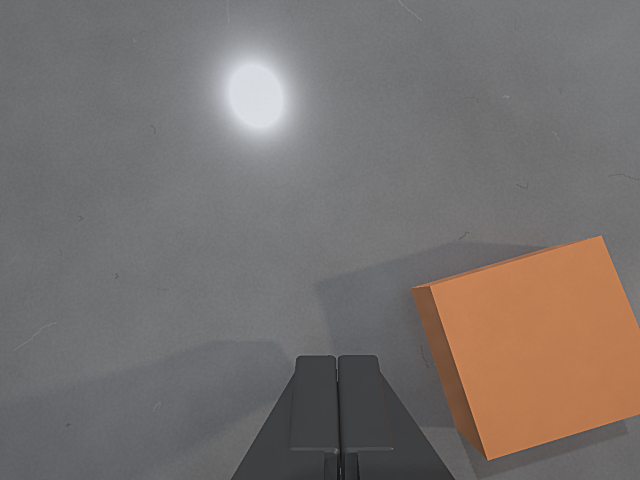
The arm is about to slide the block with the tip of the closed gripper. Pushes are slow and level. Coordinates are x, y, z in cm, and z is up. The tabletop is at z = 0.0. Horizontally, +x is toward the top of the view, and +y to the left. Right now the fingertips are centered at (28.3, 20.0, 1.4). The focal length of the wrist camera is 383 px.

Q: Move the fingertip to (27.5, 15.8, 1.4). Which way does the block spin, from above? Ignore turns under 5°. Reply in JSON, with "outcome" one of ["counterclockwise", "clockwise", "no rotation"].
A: {"outcome": "counterclockwise"}
